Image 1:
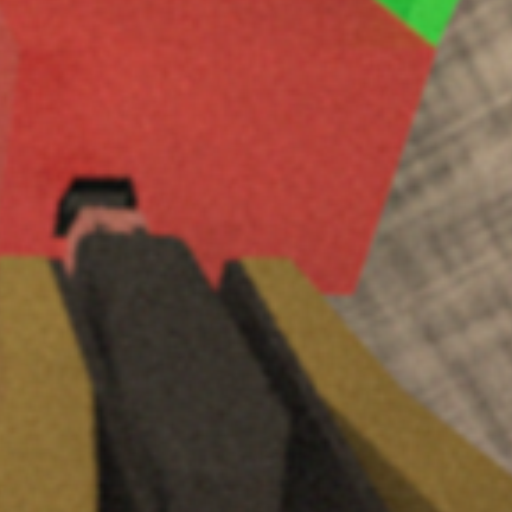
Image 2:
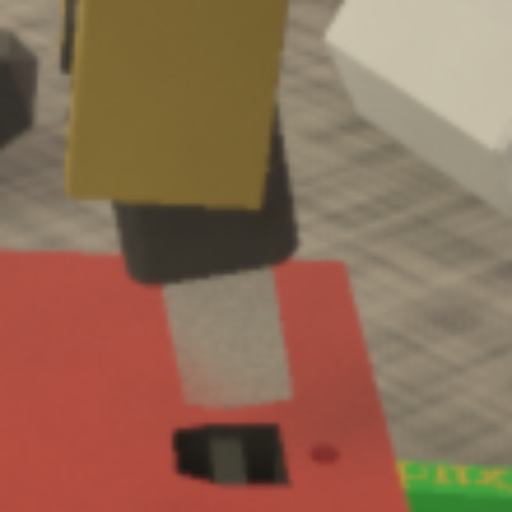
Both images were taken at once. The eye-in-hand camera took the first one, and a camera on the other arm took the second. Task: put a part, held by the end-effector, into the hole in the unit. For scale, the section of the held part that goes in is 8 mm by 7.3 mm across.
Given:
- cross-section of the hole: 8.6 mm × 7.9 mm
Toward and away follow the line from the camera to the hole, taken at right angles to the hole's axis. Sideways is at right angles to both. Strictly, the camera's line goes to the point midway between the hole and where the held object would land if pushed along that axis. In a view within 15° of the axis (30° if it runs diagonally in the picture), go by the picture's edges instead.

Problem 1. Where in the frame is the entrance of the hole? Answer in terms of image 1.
(97, 207)
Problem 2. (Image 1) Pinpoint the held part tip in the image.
(107, 242)
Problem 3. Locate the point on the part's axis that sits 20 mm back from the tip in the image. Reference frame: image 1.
(140, 325)
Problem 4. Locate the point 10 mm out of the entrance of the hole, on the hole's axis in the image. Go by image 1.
(124, 261)
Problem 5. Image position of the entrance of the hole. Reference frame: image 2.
(229, 453)
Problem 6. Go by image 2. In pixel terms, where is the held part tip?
(235, 372)
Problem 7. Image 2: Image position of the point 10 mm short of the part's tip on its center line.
(214, 257)
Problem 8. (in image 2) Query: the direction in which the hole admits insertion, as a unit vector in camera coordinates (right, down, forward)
[-0.03, 0.91, 0.41]
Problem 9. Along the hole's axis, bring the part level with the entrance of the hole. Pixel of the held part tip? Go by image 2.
(226, 460)
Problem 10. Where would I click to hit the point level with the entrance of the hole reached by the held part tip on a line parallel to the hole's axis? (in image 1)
(89, 205)
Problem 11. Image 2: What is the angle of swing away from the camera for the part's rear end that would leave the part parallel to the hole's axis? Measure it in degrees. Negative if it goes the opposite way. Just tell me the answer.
11
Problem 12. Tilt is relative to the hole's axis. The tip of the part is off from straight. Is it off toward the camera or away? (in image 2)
away
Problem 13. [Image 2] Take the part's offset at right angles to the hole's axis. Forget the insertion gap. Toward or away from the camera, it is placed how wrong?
Too much toward the camera
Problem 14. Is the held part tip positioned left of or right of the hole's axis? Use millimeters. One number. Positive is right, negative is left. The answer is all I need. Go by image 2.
-0.1
